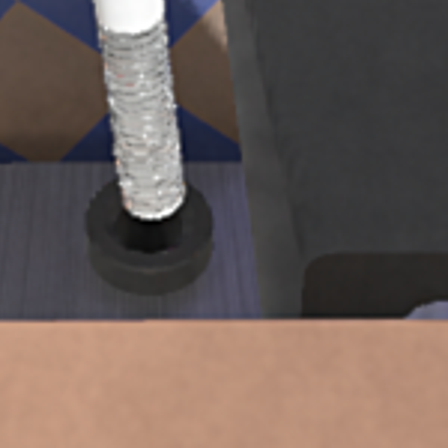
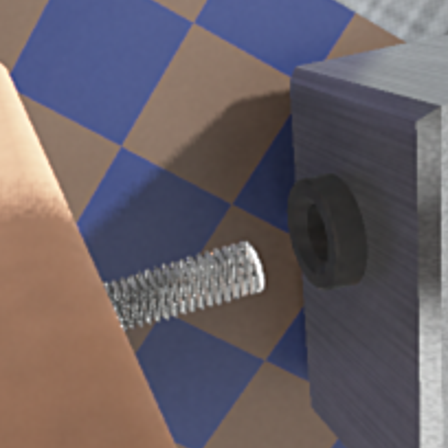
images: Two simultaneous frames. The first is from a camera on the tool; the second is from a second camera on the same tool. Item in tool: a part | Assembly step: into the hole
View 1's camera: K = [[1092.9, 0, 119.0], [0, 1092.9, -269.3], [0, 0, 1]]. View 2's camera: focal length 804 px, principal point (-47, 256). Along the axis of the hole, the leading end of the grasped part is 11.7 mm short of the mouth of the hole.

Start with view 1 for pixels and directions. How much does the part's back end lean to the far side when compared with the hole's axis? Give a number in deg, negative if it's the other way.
-1

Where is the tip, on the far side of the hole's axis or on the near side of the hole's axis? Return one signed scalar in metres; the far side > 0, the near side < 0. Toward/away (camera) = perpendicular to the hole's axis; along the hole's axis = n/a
-0.0078

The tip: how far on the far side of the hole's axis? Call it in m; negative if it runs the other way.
-0.0078

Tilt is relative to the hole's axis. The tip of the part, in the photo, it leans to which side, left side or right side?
right
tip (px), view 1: (152, 194)
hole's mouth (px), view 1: (148, 217)
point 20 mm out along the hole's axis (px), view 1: (148, 99)
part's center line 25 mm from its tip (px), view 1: (132, 31)
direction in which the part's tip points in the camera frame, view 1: [0.11, 0.92, 0.37]
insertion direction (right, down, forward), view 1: [0.01, 0.93, 0.37]
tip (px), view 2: (252, 266)
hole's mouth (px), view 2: (309, 235)
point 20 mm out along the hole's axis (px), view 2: (180, 261)
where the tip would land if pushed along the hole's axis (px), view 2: (333, 249)
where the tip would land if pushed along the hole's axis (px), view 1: (152, 264)

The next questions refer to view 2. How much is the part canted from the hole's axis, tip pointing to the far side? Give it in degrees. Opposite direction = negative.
-2

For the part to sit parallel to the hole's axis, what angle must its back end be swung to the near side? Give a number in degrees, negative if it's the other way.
2
